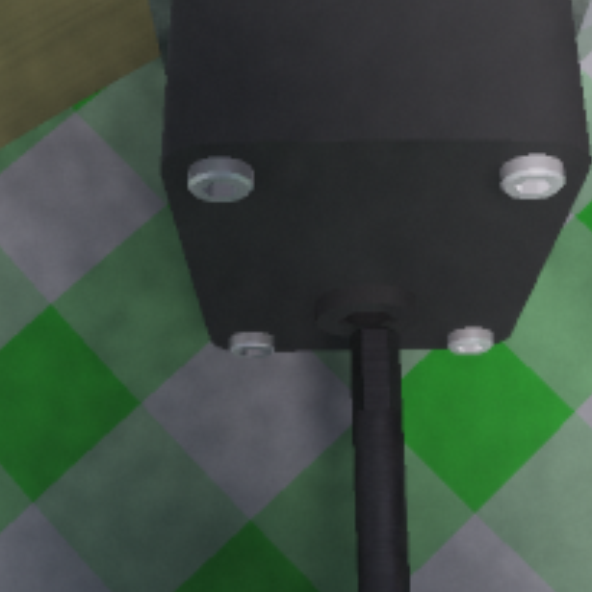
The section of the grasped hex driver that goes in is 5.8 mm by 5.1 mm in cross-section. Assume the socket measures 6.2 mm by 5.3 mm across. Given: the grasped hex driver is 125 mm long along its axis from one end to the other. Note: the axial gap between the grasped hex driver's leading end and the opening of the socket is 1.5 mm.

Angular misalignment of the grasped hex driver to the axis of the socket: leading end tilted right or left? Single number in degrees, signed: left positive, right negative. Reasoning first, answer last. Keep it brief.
Leading end at (374, 332)
20 mm back along its center line: (380, 499)
If it were straight, that would be at (380, 499)
The difference has a component of 0.0 px left
At about 8.85 px/mm, that's 0.0 / 8.85 = 0.0 mm
Its back end leans asin(0.0 / 20) = 0° that way
So: 0

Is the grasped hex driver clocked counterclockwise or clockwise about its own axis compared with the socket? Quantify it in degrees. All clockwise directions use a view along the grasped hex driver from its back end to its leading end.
Can't tell exactly from this view: somewhere between 9° clockwise and 19° counterclockwise. I'd look again from closer, or from another side.
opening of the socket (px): (368, 321)
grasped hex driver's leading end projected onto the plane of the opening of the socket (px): (374, 320)
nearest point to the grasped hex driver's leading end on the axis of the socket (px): (368, 332)
